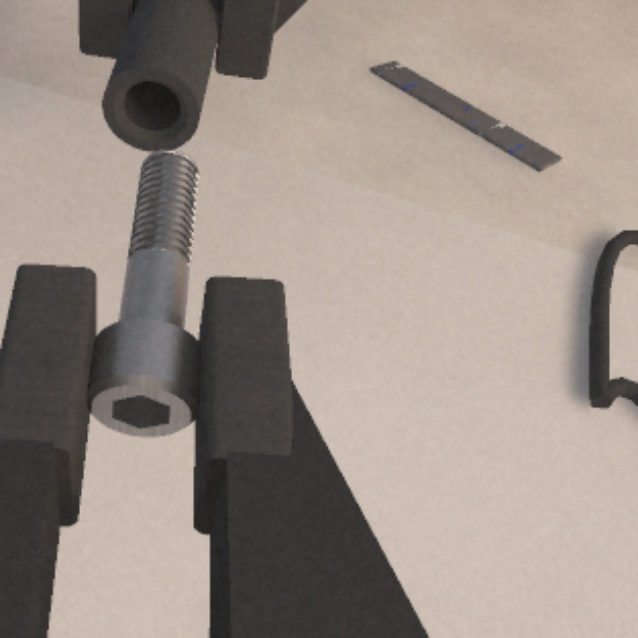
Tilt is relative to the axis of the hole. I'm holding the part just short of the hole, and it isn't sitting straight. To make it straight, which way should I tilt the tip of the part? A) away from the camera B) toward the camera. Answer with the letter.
A
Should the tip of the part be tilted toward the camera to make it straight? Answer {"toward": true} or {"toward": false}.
{"toward": false}
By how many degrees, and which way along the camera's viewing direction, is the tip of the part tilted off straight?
4° toward the camera
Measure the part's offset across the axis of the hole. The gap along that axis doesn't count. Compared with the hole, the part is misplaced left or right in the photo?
Right
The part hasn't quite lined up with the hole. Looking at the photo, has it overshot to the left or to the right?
It has overshot to the right.
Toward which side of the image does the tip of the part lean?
Left
